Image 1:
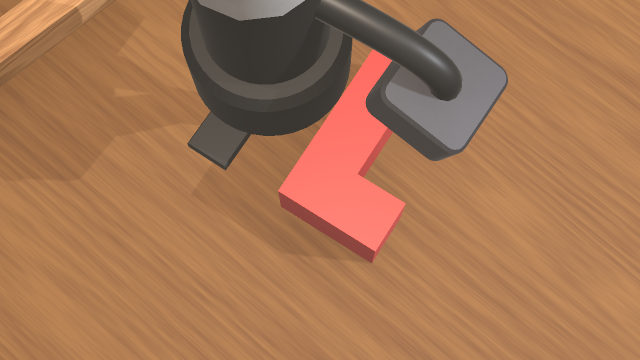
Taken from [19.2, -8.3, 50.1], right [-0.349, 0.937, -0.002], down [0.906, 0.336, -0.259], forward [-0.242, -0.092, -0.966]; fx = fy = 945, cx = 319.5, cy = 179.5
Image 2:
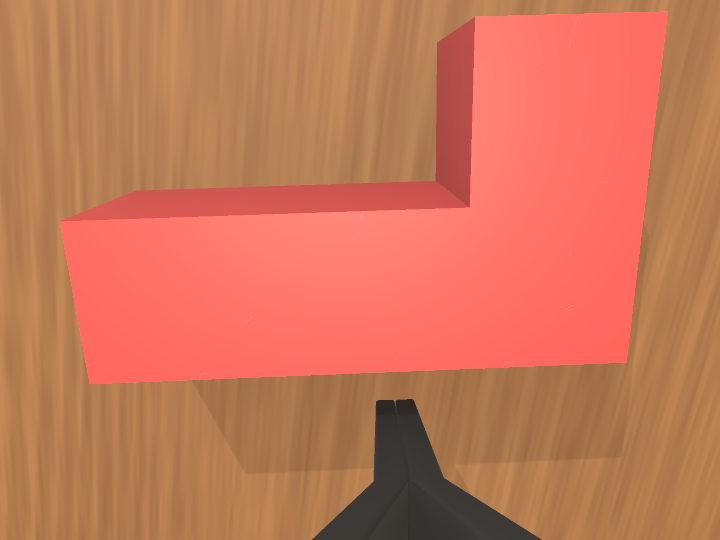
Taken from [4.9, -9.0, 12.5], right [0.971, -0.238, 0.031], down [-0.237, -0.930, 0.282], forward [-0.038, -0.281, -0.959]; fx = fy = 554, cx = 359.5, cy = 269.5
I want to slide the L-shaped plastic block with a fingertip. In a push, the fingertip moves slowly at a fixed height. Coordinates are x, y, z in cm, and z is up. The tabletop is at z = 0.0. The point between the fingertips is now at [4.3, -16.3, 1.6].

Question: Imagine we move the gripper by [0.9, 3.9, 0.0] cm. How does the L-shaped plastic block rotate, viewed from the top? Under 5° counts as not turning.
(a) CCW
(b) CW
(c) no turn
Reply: c
